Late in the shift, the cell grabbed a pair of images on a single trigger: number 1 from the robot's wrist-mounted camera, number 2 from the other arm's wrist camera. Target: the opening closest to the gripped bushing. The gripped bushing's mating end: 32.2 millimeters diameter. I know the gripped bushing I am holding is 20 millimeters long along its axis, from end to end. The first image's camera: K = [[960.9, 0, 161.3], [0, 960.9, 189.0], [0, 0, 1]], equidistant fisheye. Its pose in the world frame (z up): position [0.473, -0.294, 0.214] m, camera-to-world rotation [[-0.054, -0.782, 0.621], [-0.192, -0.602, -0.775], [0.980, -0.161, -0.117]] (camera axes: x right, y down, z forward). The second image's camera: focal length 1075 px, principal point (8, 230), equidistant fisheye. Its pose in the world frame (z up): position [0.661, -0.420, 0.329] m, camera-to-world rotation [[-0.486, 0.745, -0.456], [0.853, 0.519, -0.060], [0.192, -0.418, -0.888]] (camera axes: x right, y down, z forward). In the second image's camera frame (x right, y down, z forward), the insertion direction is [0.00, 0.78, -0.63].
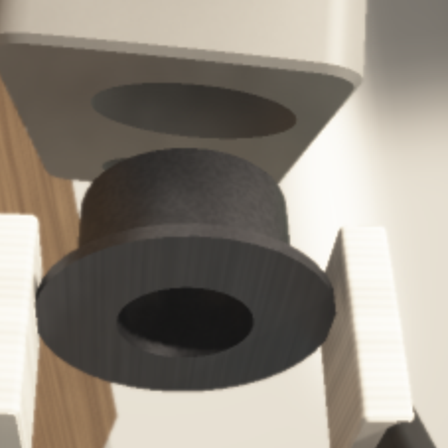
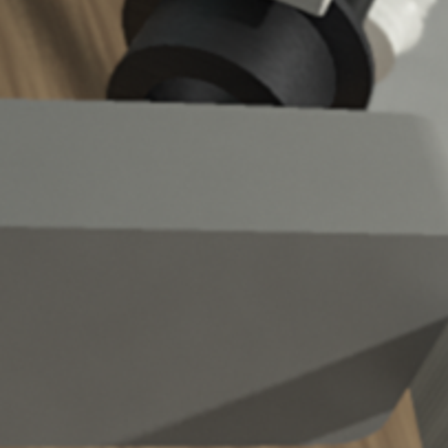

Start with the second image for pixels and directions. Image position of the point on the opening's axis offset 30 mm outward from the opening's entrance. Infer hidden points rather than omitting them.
(191, 68)
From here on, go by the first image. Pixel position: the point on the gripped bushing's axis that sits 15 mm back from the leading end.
(184, 297)
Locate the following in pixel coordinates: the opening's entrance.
(193, 113)
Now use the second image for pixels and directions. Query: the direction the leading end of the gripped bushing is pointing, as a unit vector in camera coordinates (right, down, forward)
[-0.49, 0.71, -0.50]
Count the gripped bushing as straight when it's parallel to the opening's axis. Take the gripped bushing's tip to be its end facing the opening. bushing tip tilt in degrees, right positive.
-29
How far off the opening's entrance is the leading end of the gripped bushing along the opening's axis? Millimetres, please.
16.5 mm
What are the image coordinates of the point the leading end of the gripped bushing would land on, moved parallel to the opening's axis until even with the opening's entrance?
(215, 212)
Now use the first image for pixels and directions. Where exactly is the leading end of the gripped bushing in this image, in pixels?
(183, 216)
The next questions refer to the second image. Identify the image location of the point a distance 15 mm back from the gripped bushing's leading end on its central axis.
(237, 67)
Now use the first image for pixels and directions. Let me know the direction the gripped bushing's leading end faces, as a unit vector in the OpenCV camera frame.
[0.00, -0.78, 0.63]
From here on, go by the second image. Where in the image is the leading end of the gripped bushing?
(201, 128)
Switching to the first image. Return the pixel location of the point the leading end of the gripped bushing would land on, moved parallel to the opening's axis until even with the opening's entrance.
(193, 113)
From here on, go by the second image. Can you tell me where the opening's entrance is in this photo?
(214, 212)
